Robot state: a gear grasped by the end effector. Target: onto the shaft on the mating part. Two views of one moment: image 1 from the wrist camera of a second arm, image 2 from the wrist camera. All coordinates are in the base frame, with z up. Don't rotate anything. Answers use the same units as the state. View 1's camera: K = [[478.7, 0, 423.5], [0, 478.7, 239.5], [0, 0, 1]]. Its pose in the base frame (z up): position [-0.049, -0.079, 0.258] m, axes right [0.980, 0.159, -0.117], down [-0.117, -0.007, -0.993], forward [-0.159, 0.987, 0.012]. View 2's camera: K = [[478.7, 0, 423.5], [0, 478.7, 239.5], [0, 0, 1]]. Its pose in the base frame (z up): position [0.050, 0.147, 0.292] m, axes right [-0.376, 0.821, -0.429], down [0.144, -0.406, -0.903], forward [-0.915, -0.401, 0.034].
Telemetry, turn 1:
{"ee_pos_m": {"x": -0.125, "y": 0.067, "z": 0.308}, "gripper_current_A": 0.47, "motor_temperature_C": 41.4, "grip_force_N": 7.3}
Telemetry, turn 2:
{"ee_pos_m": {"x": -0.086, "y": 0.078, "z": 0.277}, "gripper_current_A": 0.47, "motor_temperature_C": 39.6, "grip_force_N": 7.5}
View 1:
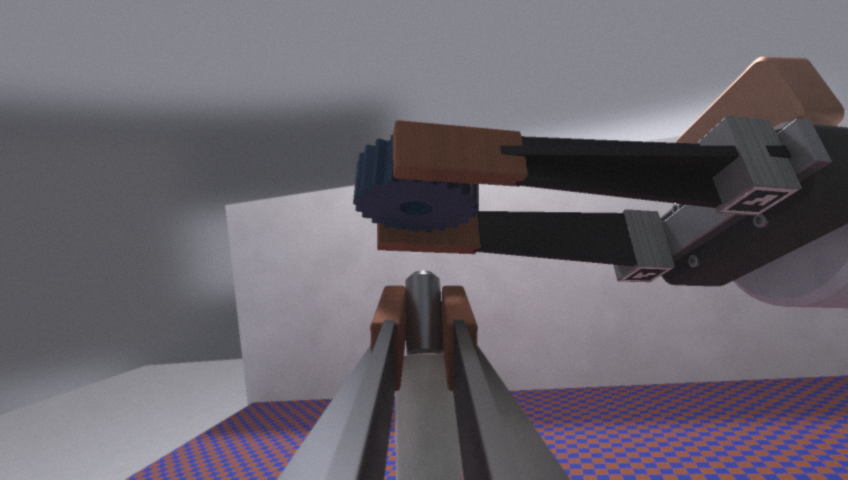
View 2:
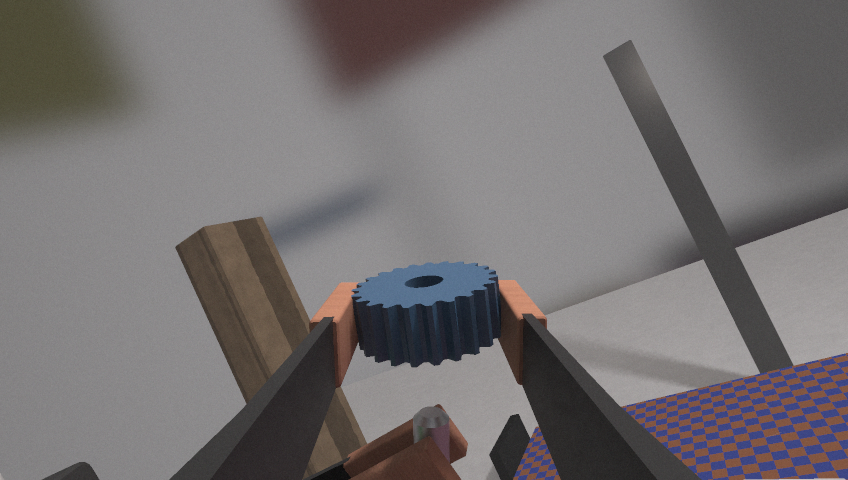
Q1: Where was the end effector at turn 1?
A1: {"x": -0.125, "y": 0.067, "z": 0.308}

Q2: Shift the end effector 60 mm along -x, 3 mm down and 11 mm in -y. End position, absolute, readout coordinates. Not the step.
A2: {"x": -0.146, "y": 0.067, "z": 0.274}
